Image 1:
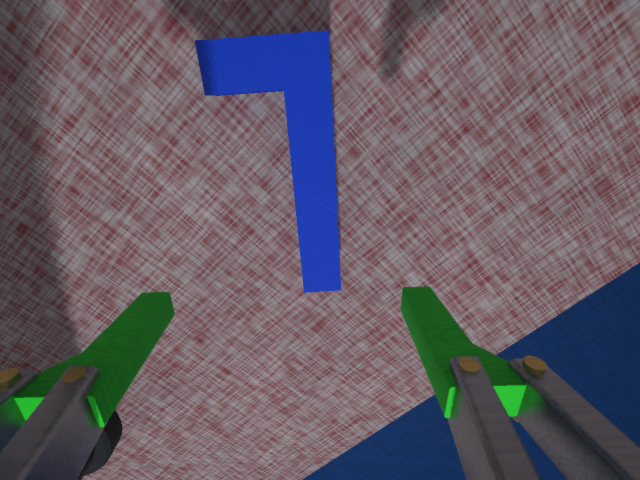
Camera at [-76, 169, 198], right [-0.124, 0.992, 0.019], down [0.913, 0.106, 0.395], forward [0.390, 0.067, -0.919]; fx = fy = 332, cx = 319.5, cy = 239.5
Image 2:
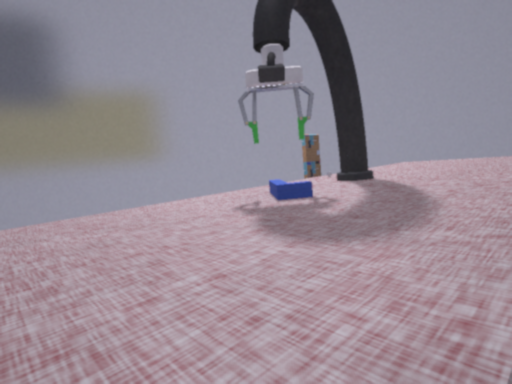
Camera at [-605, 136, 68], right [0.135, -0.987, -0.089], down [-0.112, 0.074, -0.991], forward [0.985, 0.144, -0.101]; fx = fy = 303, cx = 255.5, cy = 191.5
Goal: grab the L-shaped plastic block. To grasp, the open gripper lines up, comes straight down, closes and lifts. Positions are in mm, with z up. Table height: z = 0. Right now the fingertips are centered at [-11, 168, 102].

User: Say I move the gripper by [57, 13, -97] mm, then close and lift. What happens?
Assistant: The fingers miss it, and close on air.

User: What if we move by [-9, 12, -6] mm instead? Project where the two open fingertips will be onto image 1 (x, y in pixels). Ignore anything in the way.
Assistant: [214, 275] and [437, 271]

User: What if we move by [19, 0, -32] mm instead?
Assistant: [202, 299] and [374, 295]

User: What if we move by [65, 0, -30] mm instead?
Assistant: [201, 379] and [358, 375]

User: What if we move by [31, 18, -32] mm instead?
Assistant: [241, 323] and [408, 320]
